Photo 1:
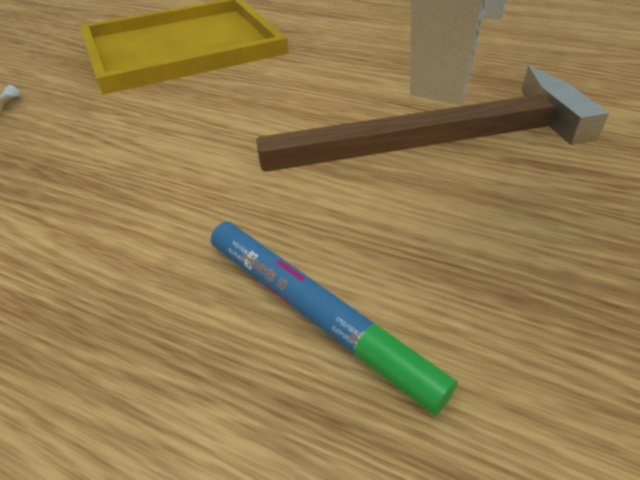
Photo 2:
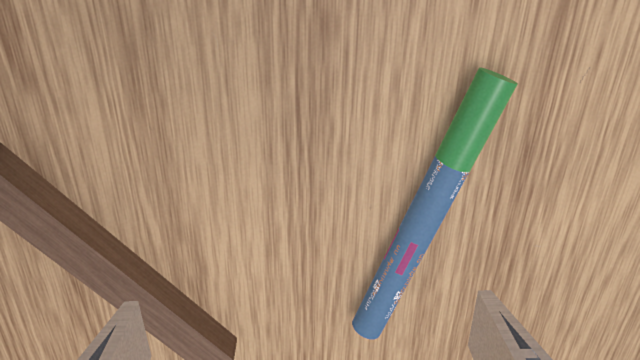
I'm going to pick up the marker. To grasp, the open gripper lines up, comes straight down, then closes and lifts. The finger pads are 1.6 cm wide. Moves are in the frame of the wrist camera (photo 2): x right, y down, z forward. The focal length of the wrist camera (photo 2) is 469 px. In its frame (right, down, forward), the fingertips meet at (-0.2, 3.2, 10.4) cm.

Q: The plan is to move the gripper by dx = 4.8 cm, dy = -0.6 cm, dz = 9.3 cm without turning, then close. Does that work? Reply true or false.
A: false

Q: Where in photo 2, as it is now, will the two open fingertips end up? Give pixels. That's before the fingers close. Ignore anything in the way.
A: (341, 243) and (513, 238)
